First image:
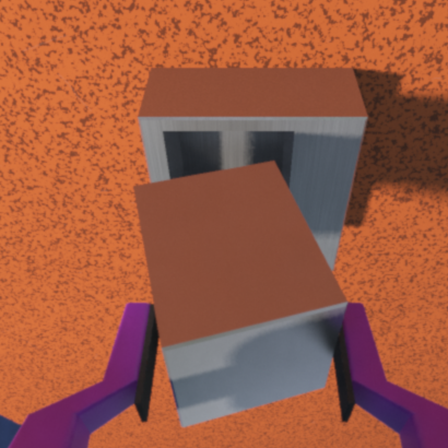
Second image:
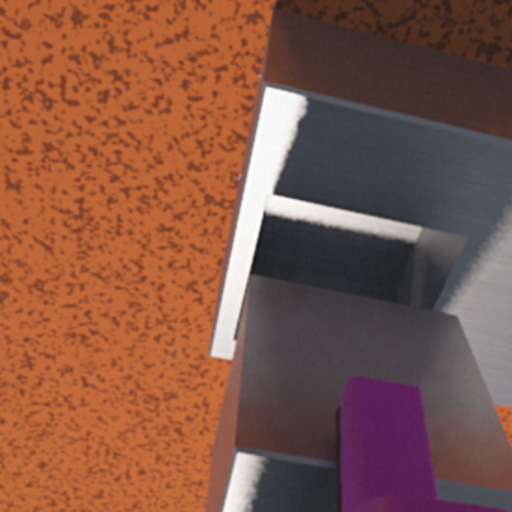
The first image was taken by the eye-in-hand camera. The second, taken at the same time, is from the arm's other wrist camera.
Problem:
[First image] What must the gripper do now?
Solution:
Tilt the held workpiece's rear end 16 degrees to the left and 2 degrees further from the camera, pivoting on its leading end. Move the held workpiece 6.6 mm to the right and 0.8 mm further from the camera. Then push it straight in.

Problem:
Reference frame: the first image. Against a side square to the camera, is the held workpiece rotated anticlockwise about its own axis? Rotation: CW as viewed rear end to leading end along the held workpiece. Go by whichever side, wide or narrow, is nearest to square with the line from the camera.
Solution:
No
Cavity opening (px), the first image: (230, 180)
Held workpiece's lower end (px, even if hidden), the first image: (209, 221)
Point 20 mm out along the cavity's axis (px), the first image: (228, 219)
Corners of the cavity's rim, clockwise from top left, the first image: (162, 131), (294, 131), (286, 221), (176, 221)
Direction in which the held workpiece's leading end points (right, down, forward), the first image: [-0.27, -0.68, 0.68]
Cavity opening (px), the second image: (342, 292)
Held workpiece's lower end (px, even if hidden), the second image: (330, 381)
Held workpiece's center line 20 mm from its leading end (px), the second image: (335, 438)
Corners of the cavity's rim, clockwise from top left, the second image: (266, 194), (468, 237), (403, 370), (232, 340)
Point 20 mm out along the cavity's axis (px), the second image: (343, 355)
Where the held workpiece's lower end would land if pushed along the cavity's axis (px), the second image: (330, 310)
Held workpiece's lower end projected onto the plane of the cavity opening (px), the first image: (212, 177)
